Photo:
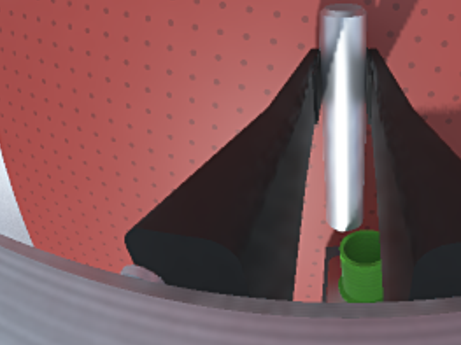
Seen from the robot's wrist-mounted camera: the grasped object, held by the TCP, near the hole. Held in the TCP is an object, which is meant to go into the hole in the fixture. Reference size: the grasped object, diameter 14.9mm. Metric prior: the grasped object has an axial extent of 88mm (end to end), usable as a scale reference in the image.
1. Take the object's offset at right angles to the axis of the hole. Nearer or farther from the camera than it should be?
farther
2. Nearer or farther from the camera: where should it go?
nearer
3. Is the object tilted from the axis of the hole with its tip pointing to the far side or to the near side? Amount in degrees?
0°
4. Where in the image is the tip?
x=344, y=221
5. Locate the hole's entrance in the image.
x=365, y=247
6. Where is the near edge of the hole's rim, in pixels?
x=367, y=263
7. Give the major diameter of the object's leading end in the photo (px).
29 px
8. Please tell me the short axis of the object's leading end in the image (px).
19 px
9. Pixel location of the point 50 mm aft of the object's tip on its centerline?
x=343, y=114
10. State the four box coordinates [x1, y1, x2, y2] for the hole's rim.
[343, 232, 388, 263]
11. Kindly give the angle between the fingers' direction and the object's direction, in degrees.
90°
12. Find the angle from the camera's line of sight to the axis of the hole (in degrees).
43°
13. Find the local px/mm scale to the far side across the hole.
1.8
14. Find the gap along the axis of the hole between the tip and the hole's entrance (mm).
2 mm
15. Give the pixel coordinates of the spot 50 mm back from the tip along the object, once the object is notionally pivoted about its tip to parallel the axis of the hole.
x=336, y=115
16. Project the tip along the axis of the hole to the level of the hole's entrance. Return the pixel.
x=345, y=225
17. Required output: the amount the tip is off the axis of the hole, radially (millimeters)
16 mm
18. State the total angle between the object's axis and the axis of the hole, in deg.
3°
